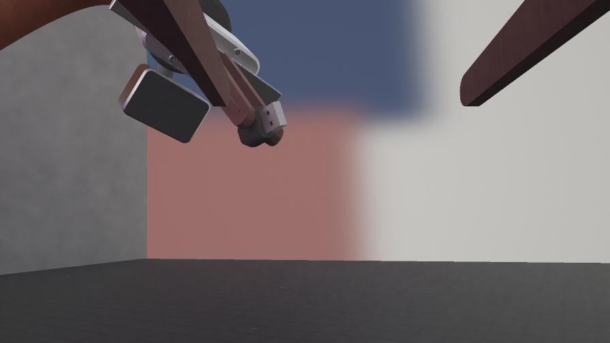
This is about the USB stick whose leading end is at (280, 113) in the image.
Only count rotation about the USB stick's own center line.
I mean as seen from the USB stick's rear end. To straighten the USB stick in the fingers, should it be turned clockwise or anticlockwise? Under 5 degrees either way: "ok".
Anticlockwise

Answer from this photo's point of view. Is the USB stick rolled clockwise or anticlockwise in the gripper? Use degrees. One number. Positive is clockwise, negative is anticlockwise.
-32

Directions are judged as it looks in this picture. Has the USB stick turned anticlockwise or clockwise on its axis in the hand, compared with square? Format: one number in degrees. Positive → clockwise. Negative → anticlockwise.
-32

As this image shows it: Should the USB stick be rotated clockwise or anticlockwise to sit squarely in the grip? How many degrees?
32 degrees clockwise
